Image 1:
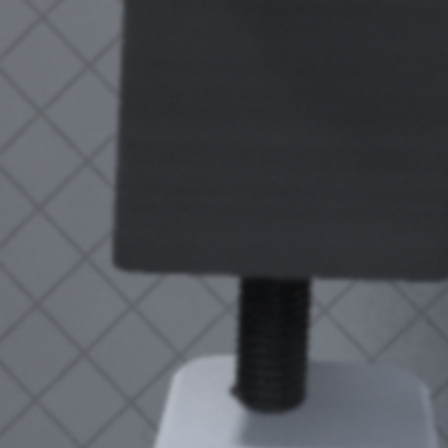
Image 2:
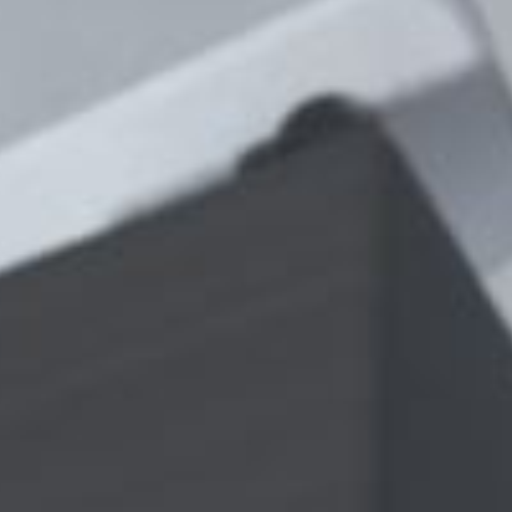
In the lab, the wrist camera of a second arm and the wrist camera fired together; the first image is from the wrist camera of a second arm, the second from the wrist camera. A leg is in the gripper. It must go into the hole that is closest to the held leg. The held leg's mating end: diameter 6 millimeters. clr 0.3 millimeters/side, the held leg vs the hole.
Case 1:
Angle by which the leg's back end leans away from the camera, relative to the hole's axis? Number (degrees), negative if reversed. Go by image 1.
-12
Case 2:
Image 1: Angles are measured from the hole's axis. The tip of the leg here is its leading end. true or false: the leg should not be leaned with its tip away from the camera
true
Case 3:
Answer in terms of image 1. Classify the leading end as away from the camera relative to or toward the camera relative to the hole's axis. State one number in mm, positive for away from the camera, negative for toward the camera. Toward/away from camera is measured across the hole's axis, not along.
-3.1
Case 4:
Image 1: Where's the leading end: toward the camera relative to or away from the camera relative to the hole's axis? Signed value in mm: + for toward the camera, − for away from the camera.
3.1
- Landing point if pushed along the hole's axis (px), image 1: [269, 405]
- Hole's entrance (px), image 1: [268, 392]
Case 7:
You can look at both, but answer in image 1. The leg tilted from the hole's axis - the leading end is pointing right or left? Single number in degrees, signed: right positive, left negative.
0
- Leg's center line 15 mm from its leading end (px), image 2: [276, 349]
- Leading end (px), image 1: [270, 396]
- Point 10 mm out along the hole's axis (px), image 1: [274, 274]
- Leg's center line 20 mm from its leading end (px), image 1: [281, 170]
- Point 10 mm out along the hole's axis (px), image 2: [362, 238]
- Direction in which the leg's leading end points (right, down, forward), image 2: [0.05, -0.49, 0.87]
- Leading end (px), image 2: [284, 175]
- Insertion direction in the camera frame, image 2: [-0.14, -0.41, 0.90]
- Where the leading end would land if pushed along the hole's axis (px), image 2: [282, 168]
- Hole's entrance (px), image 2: [329, 142]
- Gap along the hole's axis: 0.7 mm
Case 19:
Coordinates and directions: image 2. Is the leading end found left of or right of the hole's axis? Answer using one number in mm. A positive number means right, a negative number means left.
-3.0
